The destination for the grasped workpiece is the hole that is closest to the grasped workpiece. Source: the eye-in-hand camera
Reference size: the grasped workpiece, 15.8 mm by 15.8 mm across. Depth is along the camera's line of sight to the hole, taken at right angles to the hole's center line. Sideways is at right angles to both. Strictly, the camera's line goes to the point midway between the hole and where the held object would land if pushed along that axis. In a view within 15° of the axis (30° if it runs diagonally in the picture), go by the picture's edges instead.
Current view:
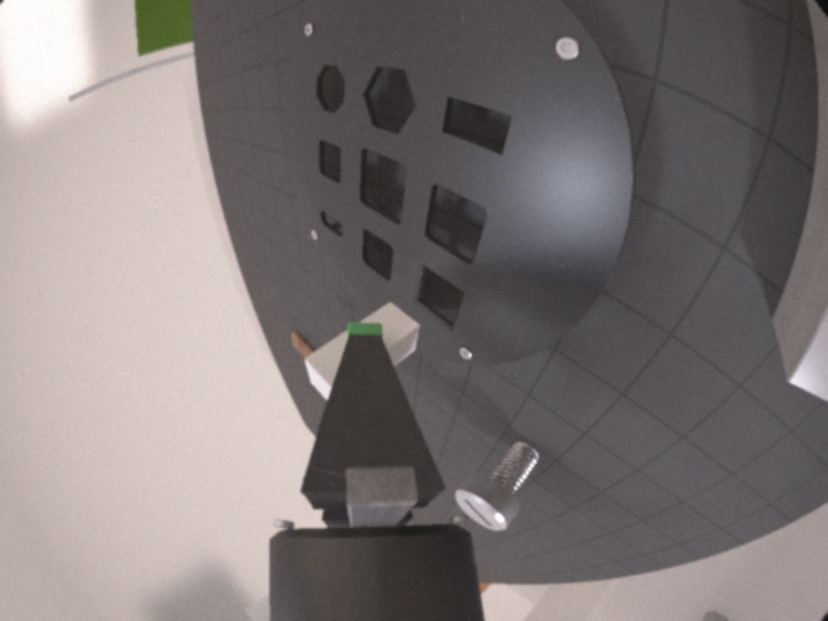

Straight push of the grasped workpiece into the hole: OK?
Yes. It's lined up and straight, so slide it straight in.

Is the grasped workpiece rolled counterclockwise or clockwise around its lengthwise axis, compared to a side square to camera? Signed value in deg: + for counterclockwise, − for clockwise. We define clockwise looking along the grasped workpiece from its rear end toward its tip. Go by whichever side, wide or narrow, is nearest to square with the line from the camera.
+27.8
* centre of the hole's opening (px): (436, 298)
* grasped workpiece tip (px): (403, 326)
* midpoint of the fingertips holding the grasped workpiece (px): (363, 350)
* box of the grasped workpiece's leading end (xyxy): [388, 301, 420, 349]
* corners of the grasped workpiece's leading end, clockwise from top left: (390, 301), (420, 324), (415, 349), (388, 327)
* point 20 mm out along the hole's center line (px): (404, 320)
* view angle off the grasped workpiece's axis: 59.3°
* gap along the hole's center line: 23 mm
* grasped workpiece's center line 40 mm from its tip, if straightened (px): (322, 383)
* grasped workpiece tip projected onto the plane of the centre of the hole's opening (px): (439, 300)
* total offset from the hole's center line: 2 mm
